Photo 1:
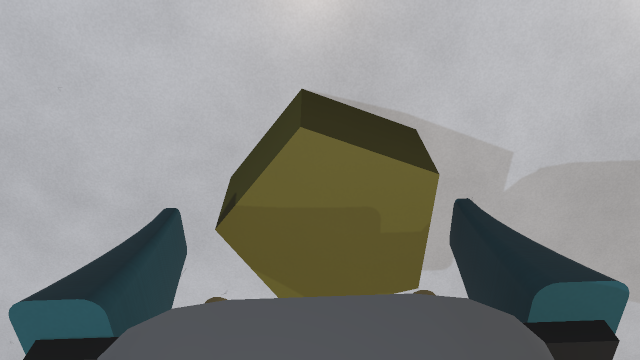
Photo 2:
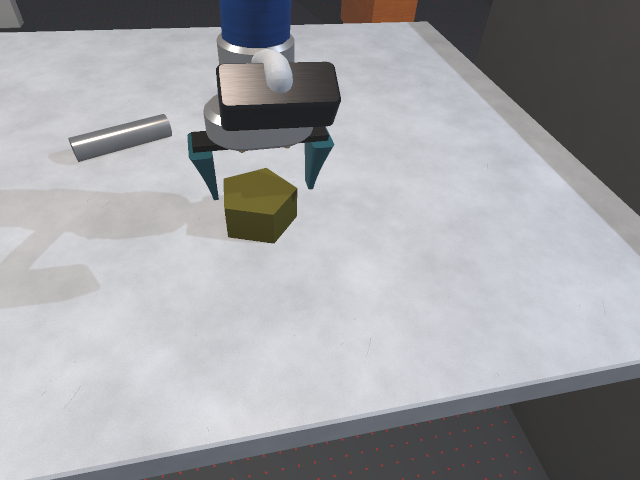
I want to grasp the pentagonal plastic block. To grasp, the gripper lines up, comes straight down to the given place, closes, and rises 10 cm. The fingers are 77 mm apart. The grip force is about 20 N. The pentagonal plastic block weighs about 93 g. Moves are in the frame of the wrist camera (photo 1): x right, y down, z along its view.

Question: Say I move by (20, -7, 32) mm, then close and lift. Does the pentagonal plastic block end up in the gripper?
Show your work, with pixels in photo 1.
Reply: Open fingertips: (264, 202) and (481, 195)
Their height above the table: 8 mm
Way in: a finger hits the pentagonal plastic block at (253, 227).
Answer: No

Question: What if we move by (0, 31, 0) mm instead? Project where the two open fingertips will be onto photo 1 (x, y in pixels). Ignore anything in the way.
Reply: (183, 339) and (451, 329)

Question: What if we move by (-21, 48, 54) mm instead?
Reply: (169, 336) and (361, 329)
